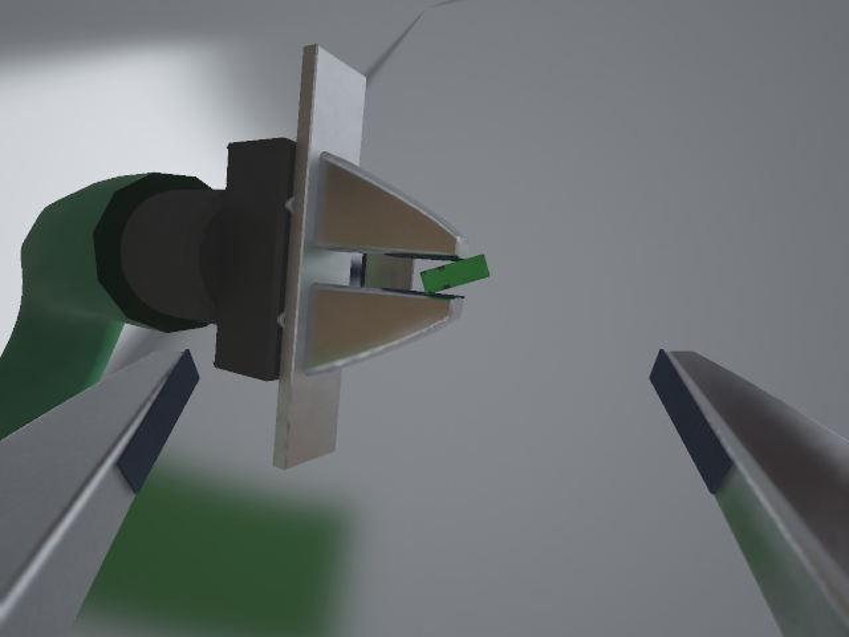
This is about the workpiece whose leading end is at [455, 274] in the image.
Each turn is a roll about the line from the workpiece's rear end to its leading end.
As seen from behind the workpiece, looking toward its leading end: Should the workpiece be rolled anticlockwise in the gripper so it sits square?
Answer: yes

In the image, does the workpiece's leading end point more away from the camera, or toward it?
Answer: toward

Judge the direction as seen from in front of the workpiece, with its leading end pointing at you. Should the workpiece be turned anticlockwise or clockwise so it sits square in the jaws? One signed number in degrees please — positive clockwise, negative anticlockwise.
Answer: 21.6

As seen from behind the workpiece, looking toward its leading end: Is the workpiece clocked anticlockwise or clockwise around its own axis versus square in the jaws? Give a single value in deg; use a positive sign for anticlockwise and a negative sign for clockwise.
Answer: -21.6
